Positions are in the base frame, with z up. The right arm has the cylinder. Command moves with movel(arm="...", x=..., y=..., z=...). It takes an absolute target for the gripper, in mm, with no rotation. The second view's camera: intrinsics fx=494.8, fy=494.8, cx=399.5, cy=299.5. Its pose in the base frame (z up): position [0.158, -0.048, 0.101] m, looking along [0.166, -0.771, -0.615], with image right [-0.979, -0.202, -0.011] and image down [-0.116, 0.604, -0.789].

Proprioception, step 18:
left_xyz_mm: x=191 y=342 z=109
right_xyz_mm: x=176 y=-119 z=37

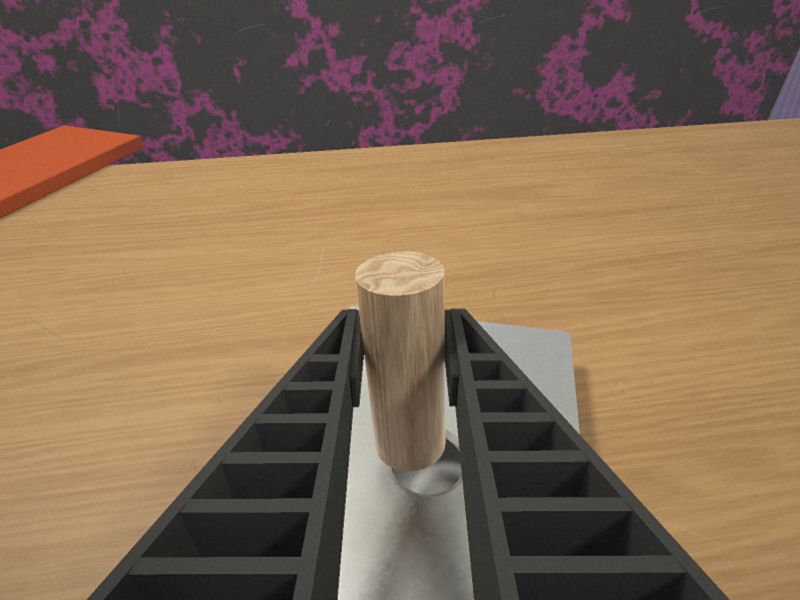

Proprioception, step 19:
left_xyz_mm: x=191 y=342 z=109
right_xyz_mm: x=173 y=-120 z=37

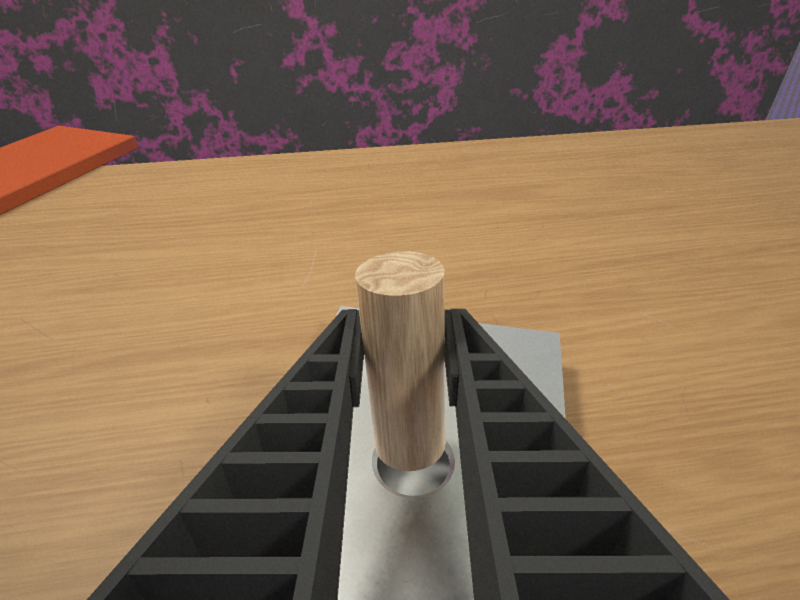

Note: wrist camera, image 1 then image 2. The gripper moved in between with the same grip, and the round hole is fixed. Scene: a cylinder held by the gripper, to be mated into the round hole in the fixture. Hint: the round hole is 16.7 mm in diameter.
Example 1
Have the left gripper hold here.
movel(arm="left", x=191, y=342, z=109)
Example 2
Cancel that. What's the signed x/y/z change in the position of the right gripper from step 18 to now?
x=-3 y=-1 z=0
